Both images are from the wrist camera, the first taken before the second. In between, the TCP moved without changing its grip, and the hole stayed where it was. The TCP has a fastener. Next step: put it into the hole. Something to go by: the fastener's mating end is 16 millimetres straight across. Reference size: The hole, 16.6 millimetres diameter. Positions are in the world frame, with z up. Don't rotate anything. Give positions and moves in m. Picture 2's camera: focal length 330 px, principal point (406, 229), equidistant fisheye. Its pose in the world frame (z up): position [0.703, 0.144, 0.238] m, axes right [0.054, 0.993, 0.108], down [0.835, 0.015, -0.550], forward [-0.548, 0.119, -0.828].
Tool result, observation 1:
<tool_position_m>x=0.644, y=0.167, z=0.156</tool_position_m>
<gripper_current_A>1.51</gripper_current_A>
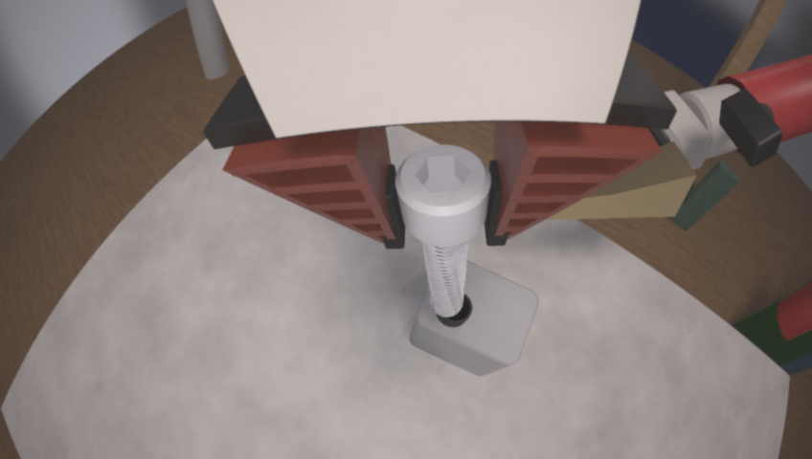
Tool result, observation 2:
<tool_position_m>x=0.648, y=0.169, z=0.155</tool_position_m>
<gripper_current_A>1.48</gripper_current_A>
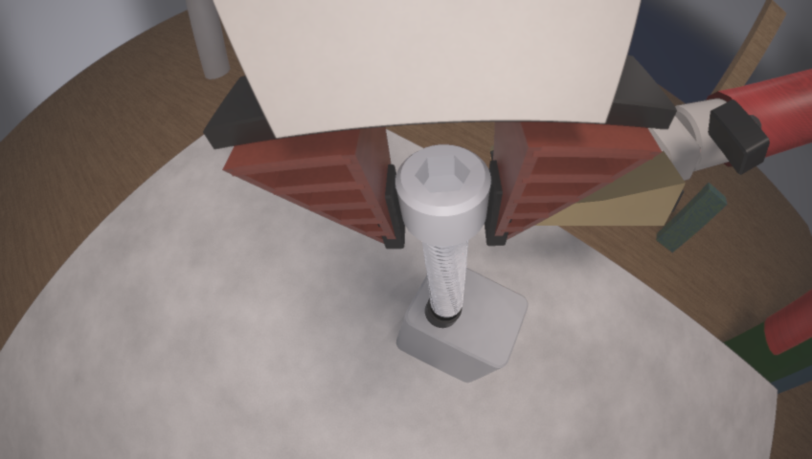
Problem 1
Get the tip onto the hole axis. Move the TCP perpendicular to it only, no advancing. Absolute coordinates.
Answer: x=0.644, y=0.172, z=0.155
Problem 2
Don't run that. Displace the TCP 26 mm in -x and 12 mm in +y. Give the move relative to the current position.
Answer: x=-0.026, y=0.012, z=0.000
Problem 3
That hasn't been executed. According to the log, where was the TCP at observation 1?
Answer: x=0.644, y=0.167, z=0.156
